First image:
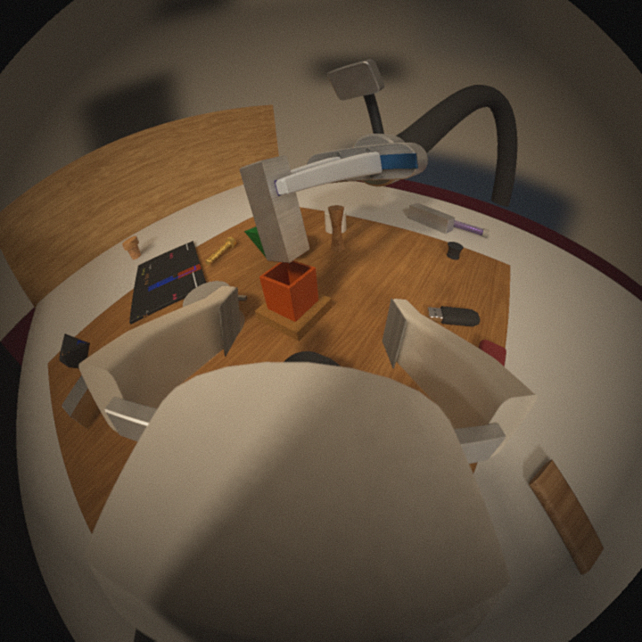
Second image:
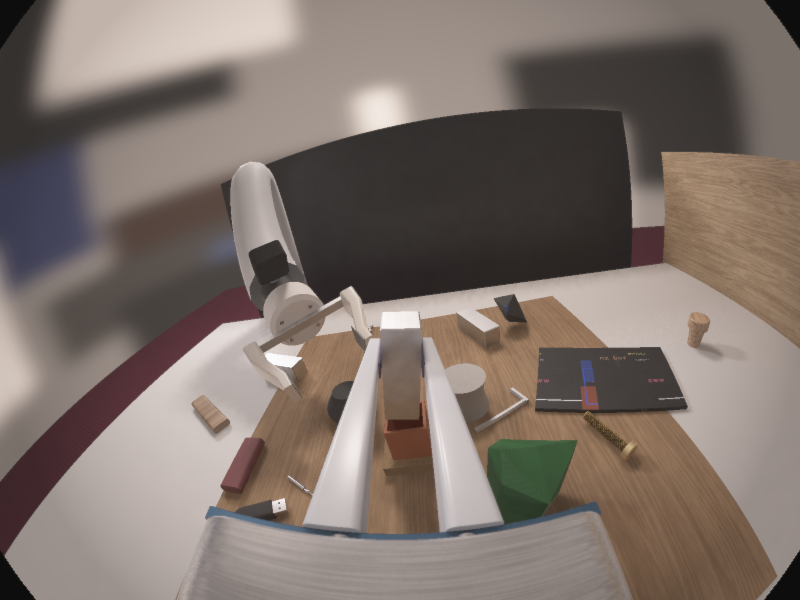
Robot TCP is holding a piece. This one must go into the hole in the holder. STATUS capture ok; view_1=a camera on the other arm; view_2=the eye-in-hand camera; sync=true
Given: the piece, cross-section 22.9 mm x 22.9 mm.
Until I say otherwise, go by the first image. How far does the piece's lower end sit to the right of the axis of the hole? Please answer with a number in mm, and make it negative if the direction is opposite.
+2.9
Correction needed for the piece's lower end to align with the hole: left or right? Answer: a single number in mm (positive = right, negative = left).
-2.9
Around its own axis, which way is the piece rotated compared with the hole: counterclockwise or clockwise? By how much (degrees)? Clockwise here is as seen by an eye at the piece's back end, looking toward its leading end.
counterclockwise, 1°
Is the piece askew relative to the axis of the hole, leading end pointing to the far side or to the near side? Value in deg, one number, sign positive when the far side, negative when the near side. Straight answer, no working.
-8
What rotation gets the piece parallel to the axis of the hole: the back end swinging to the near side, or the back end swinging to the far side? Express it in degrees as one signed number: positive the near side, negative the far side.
+8
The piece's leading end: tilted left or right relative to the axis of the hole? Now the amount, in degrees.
right, 6°
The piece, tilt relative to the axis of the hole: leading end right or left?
right
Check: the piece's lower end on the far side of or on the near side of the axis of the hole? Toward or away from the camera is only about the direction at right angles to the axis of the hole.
far side
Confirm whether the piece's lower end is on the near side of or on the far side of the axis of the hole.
far side
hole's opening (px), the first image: (287, 271)
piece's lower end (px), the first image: (288, 255)
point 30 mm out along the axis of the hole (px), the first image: (281, 235)
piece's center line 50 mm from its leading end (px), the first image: (270, 190)
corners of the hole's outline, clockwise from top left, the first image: (263, 275), (285, 259), (311, 267), (289, 285)
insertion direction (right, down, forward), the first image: [0.06, 0.71, 0.70]
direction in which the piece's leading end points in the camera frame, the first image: [0.20, 0.78, 0.59]
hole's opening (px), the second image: (405, 416)
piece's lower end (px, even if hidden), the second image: (401, 408)
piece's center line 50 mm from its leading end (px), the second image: (401, 350)
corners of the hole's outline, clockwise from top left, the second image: (388, 407), (421, 402), (423, 426), (386, 431)
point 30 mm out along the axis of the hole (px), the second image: (396, 386)
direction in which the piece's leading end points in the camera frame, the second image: [0.01, 0.92, 0.39]
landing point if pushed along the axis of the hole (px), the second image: (405, 420)
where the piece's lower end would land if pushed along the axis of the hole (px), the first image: (290, 269)
